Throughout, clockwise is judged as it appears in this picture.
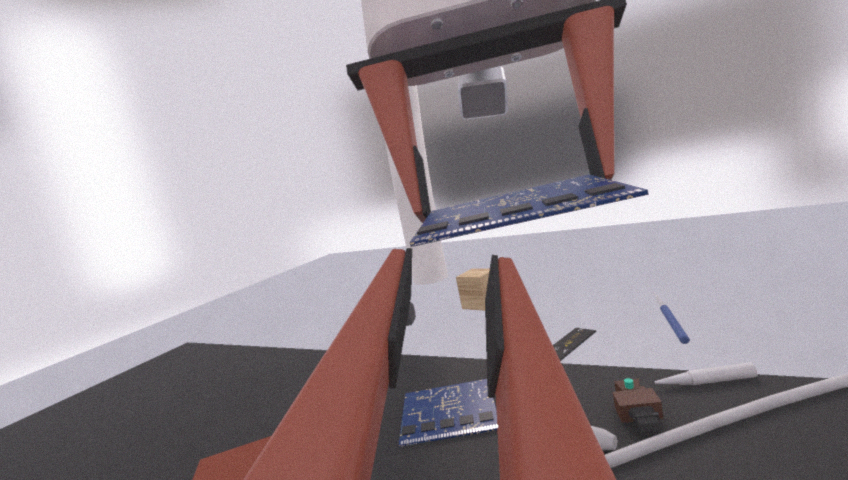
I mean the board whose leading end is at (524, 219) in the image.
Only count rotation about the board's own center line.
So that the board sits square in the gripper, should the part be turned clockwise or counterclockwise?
Clockwise
